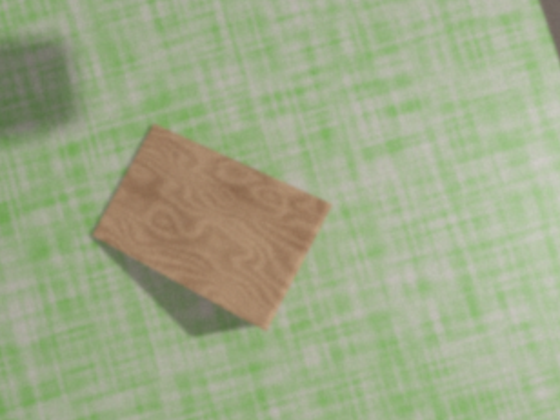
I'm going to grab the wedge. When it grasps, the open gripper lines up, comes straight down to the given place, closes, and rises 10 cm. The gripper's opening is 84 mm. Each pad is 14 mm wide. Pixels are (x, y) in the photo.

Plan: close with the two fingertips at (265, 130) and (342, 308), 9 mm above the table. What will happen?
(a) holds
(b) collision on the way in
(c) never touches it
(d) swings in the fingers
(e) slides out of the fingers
e
